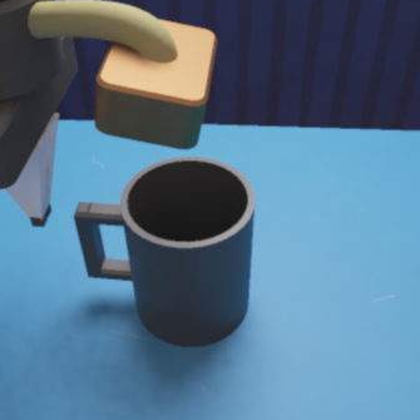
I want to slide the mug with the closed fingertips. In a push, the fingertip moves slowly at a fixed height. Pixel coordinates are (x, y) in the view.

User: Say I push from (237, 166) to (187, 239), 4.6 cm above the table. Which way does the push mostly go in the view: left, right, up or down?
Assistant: down

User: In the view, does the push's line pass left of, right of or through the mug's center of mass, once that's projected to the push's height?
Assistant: Through it

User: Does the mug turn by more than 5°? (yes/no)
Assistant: no
